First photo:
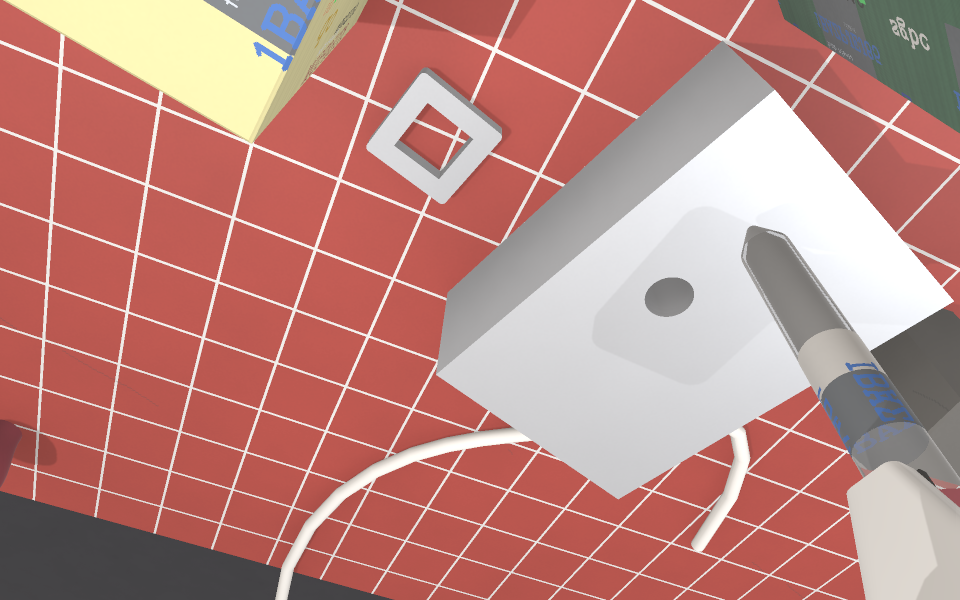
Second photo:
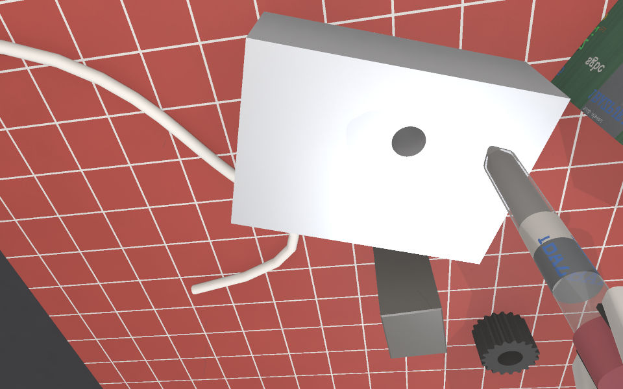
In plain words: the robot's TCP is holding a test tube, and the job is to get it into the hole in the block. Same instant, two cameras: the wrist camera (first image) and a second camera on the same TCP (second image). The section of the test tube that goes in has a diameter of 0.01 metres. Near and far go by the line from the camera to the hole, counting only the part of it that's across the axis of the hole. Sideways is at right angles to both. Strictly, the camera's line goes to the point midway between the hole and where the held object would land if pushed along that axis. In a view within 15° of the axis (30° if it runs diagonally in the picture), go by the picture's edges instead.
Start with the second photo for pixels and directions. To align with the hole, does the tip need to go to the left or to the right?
left
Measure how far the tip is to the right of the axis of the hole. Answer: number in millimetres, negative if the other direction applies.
+23
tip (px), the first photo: (752, 230)
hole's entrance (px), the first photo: (669, 297)
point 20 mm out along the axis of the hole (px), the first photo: (687, 349)
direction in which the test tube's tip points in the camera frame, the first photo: [0.03, -0.58, 0.82]
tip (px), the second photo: (491, 149)
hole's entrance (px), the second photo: (408, 141)
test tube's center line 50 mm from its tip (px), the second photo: (555, 252)
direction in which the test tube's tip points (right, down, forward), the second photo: [0.05, -0.57, 0.82]
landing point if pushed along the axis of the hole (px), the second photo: (485, 139)
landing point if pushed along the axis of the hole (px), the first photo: (743, 215)
